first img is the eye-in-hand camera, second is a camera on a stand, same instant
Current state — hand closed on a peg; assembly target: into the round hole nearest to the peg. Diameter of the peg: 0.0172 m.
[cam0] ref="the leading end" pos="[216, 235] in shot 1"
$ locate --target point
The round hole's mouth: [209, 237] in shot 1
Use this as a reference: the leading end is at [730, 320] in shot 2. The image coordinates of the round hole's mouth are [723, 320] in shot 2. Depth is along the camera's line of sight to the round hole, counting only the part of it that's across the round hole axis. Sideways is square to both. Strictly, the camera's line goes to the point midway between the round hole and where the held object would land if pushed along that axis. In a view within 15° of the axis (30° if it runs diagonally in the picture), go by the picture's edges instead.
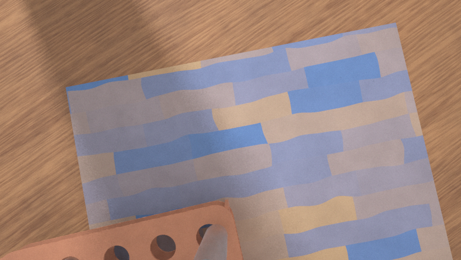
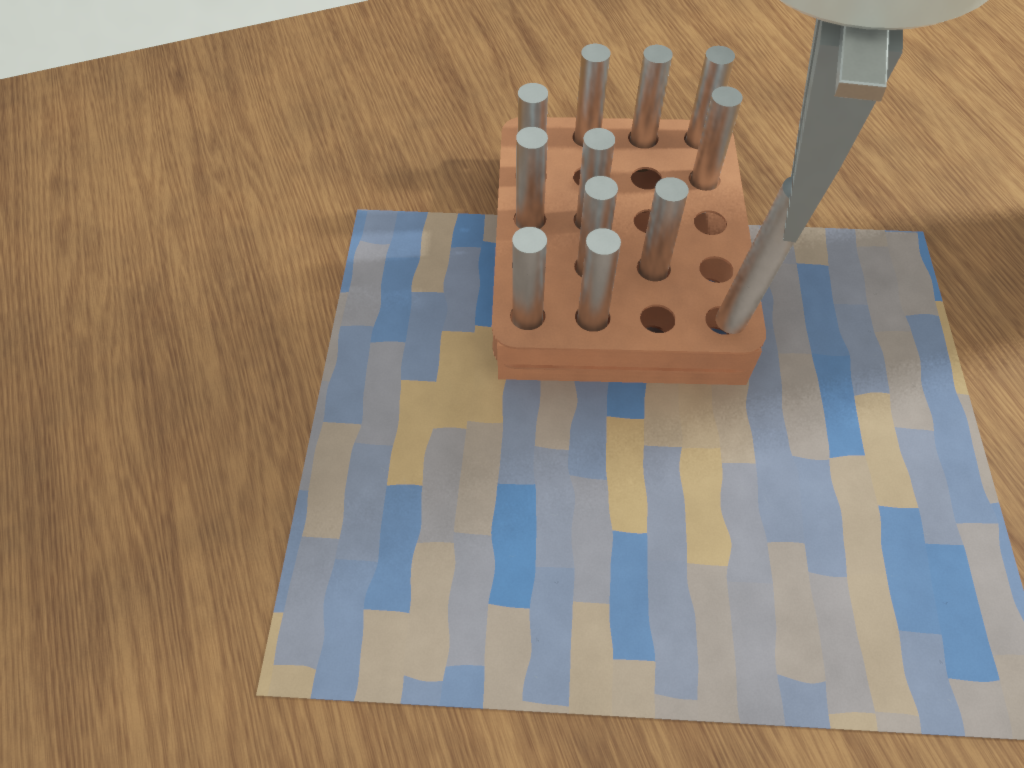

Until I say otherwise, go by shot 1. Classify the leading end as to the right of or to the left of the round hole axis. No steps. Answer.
Right
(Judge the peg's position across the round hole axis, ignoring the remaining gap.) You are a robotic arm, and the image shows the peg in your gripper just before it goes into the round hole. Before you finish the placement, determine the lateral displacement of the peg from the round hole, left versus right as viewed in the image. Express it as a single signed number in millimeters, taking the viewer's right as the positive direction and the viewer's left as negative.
+5 mm
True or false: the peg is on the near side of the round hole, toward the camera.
True
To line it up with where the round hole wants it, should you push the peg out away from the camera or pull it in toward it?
Push out
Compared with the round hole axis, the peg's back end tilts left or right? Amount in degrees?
1° left
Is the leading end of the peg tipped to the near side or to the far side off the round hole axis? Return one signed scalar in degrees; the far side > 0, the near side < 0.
+4
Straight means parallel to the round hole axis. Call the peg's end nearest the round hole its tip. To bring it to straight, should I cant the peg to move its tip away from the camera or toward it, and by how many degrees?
Tip toward the camera, 4°
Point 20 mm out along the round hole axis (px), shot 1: [207, 244]
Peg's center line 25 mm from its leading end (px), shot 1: [214, 242]
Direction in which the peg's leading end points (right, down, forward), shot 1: [0.00, 0.15, 0.99]
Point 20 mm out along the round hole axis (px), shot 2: [731, 298]
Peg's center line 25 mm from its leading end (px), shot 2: [745, 293]
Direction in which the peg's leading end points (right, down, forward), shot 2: [-0.08, 0.51, 0.86]
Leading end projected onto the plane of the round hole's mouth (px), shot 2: [727, 329]
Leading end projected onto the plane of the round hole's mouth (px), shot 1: [216, 233]
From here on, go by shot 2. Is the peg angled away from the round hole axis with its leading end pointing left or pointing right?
Left
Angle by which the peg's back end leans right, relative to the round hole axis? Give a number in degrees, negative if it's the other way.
+5
